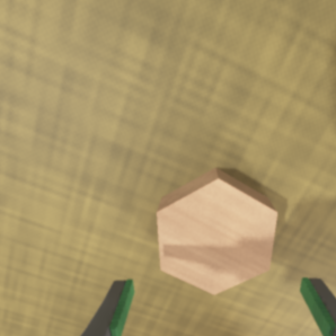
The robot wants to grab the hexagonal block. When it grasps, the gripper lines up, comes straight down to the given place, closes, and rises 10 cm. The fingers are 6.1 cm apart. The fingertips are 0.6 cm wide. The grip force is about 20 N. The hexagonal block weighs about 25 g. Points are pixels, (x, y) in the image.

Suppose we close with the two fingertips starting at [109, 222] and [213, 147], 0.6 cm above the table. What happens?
The fingers miss it, and close on air.
